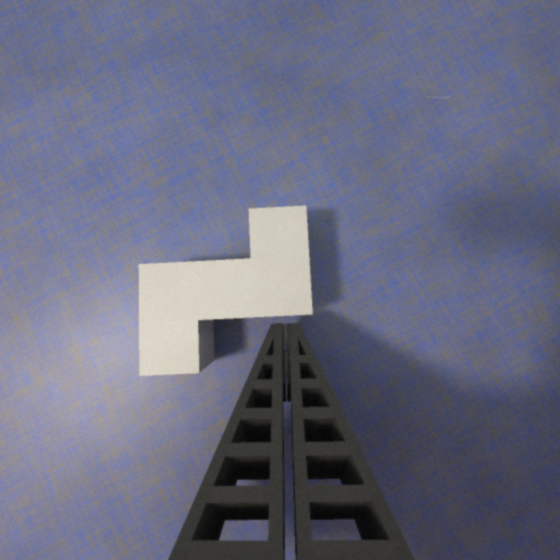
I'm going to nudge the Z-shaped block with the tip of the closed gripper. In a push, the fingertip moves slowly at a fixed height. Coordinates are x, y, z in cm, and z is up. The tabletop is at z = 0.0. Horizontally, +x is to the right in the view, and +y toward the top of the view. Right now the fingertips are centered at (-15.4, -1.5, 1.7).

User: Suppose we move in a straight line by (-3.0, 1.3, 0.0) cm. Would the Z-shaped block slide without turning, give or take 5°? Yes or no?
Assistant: Yes
